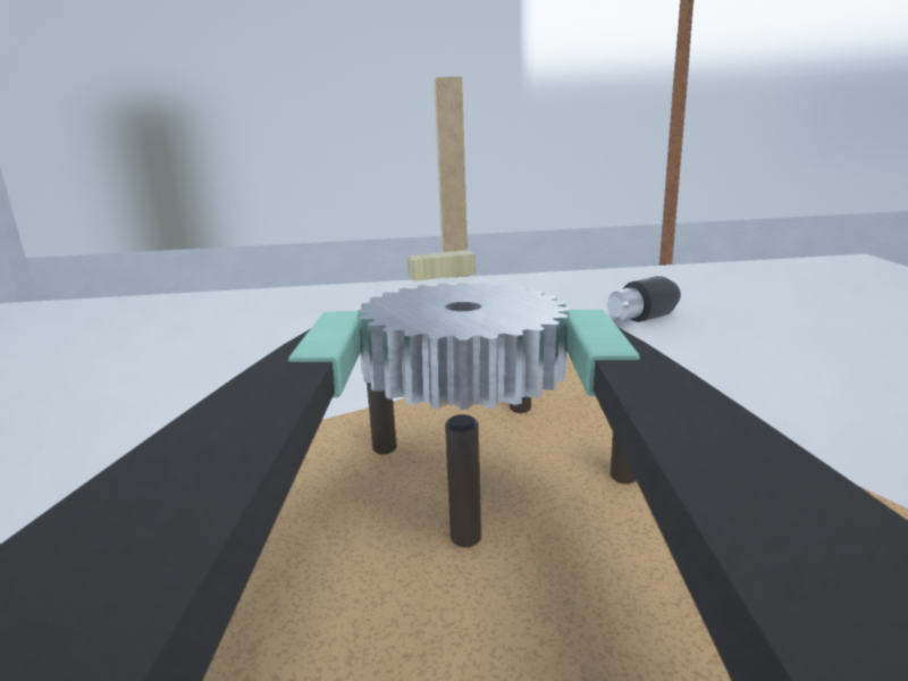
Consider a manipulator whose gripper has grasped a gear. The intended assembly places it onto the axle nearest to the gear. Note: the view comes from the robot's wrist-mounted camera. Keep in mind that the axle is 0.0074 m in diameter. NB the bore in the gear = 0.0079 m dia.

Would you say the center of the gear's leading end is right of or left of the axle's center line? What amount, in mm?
Right, 0.9 mm

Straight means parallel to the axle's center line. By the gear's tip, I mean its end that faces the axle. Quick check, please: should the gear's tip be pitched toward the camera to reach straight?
No

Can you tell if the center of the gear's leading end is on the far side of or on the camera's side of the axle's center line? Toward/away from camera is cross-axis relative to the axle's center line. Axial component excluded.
Far side

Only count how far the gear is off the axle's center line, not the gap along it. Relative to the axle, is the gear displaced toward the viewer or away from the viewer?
Away from the viewer

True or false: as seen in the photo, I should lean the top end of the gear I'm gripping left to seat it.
True

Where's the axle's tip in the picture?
(461, 420)

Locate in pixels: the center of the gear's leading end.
(463, 367)

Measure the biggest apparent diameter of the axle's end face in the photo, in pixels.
26 px

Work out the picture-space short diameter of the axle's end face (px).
12 px

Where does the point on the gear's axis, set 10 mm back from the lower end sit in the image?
(463, 323)

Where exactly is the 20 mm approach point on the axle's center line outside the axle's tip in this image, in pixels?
(458, 333)

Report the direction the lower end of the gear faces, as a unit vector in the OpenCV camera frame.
[0.01, 0.95, 0.32]

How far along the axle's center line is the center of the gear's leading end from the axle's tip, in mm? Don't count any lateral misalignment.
10.1 mm

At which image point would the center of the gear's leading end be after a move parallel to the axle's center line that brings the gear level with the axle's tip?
(465, 408)
